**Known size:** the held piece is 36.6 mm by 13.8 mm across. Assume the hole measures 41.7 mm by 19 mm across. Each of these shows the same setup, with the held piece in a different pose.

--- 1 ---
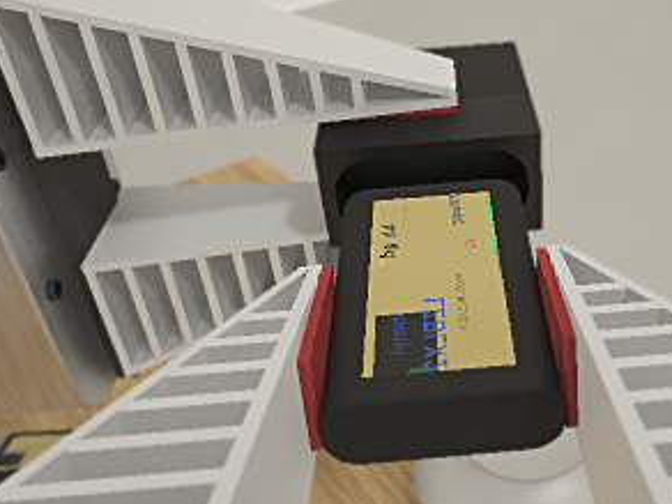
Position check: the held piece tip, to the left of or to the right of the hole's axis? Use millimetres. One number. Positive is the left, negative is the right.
0.0

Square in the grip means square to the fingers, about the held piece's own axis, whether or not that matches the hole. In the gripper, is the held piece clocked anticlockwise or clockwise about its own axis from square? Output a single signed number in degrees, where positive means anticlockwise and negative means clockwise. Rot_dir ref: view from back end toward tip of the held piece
0.0
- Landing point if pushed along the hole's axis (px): (432, 192)
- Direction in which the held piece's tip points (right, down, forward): [-0.06, -0.54, 0.84]

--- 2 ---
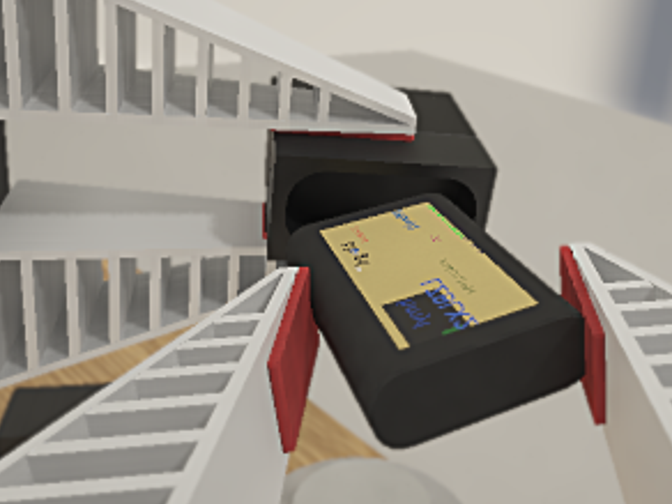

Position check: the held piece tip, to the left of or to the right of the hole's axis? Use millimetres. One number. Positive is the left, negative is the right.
3.6

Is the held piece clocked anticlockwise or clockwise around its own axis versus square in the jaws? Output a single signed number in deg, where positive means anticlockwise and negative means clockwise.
2.0
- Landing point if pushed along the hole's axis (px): (368, 220)
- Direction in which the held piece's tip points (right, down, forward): [-0.40, -0.31, 0.86]

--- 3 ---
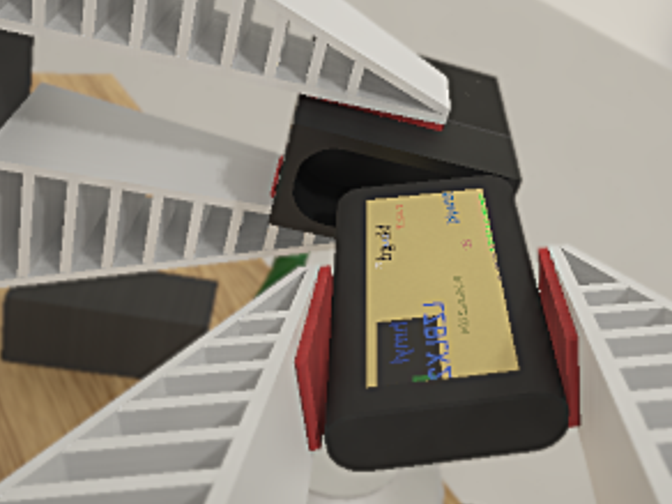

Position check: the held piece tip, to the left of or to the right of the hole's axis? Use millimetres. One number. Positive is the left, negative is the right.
-6.5

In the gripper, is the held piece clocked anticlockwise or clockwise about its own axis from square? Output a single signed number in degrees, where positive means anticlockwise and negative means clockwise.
0.0
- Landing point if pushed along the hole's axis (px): (425, 203)
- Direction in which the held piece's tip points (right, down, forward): [-0.10, -0.57, 0.81]

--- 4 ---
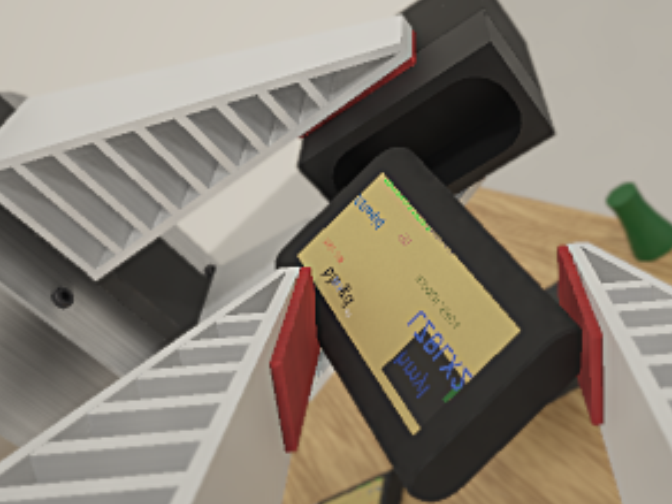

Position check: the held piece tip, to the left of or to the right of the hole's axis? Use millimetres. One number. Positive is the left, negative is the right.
15.0

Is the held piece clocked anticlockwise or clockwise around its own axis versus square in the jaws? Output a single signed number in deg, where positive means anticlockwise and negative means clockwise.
29.5
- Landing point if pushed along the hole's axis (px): (351, 196)
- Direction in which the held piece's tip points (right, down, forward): [-0.52, -0.52, 0.68]

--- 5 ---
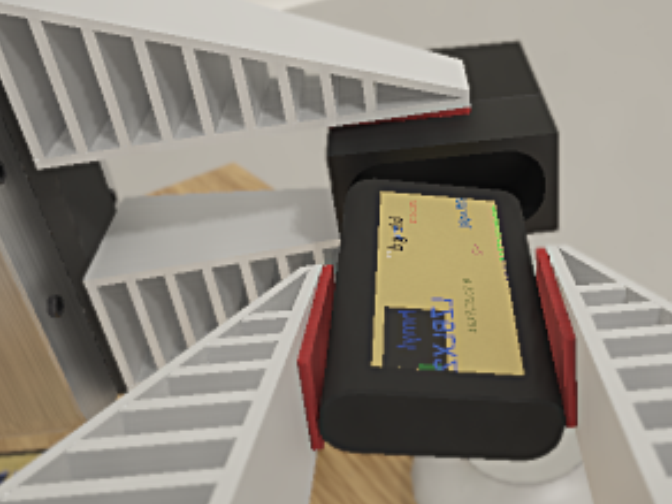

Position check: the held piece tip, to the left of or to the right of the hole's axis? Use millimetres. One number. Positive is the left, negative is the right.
3.4

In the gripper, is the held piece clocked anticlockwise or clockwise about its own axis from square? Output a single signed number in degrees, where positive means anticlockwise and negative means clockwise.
-11.7
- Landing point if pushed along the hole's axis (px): (432, 202)
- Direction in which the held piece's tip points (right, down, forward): [-0.06, -0.54, 0.84]

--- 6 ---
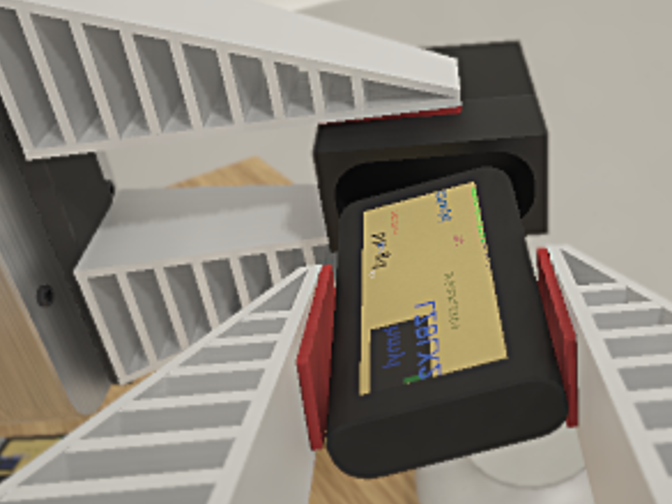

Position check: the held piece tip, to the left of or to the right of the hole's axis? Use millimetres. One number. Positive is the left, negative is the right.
1.9

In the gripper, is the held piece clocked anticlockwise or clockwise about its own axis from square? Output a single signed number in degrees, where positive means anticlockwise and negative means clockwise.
11.5
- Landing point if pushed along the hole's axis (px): (427, 203)
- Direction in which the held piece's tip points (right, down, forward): [-0.09, -0.55, 0.83]
